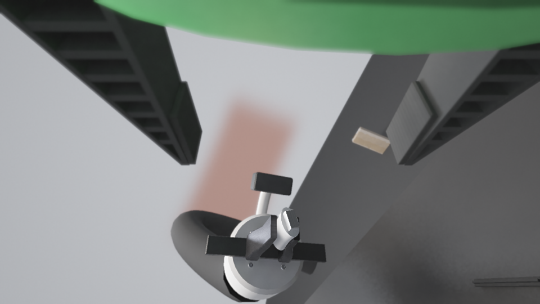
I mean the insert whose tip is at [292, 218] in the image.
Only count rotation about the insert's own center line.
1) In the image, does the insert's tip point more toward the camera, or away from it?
toward

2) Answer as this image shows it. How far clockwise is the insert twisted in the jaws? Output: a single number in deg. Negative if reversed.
-17
